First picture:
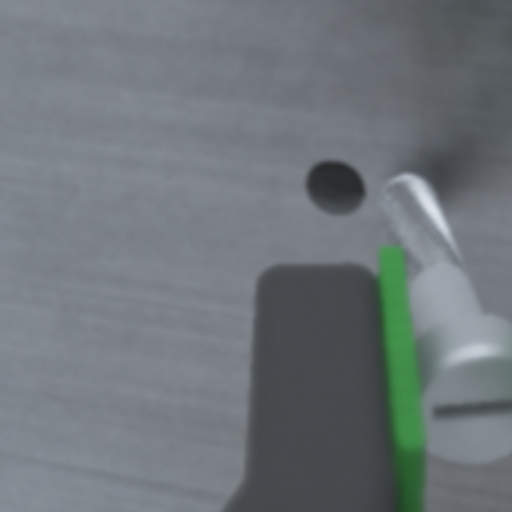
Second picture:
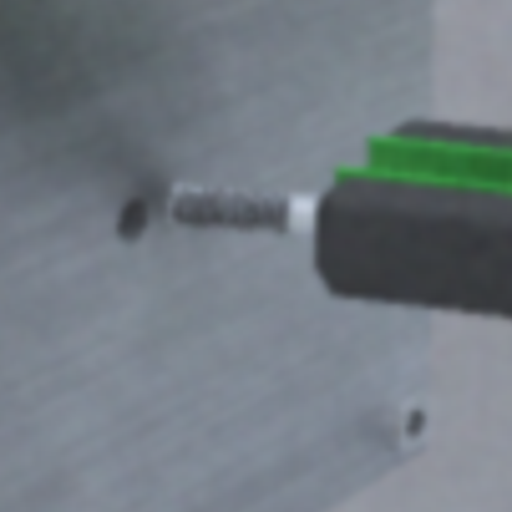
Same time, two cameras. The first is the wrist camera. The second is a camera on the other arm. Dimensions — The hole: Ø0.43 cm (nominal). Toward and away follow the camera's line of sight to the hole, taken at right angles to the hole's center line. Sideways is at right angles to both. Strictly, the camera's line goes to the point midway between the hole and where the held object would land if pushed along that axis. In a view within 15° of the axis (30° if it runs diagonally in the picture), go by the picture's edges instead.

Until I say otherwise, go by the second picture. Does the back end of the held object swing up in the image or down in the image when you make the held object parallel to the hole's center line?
Down

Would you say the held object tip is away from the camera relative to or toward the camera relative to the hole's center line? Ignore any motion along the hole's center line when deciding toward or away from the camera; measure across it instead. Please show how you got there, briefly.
The second picture: tip at [175, 204], hole at [132, 221]
The first picture: tip at [406, 200], hole at [335, 188]
Let g be the gap along the axis, d the offset away from the second picture's camera, and s the offset downward in the second picture
s ≈ -2.5 mm
In the second picture it looks 3.3 mm out along the axis: 0.8 g + 0.6 d = 3.3
In the first picture it looks 4.5 mm across the axis (right is positive): 1.0 d - 0.02 s = 4.5
Solving: g = 0.8 mm, d = 4.4 mm
Final answer: Away

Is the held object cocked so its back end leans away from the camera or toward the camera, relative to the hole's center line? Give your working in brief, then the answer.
If it were straight, the held object would be seen about 54° from end-on
It's seen about 74° from end-on
Its back end leans 74 - 54 = 20° away from the camera, so its tip points toward the camera
Final answer: Away
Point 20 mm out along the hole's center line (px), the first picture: [243, 355]
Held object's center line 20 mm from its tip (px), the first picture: [471, 383]
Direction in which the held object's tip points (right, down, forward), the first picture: [-0.13, -0.37, 0.92]
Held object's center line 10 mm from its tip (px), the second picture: [281, 214]
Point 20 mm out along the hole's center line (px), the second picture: [311, 269]
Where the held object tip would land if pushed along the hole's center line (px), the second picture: [168, 203]
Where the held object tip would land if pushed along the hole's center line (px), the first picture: [408, 194]

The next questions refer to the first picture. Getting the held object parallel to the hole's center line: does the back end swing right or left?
Left

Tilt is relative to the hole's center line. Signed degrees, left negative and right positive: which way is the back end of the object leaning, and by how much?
+21°

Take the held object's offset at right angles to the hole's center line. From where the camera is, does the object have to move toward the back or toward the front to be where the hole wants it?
back
